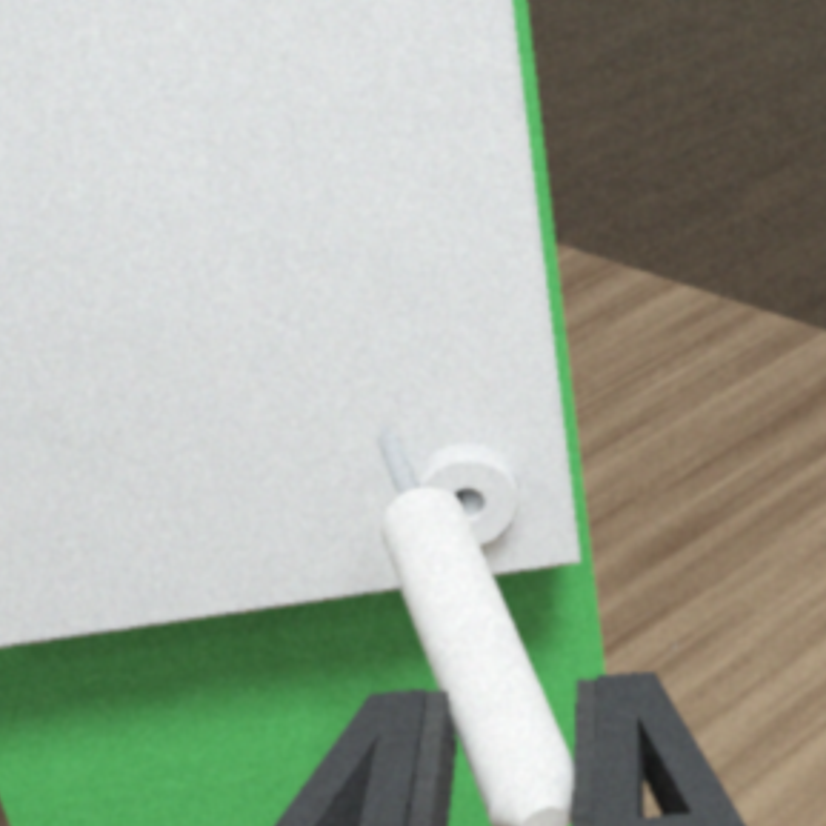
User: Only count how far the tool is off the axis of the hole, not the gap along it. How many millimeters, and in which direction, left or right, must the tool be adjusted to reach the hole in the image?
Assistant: 7.1 mm, right
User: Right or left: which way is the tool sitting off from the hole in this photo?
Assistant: left
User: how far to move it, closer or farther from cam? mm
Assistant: farther, 14.8 mm
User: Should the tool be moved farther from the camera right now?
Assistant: Yes
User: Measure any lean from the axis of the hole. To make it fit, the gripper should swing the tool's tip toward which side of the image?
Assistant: Right
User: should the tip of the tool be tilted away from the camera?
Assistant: yes
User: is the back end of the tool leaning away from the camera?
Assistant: yes
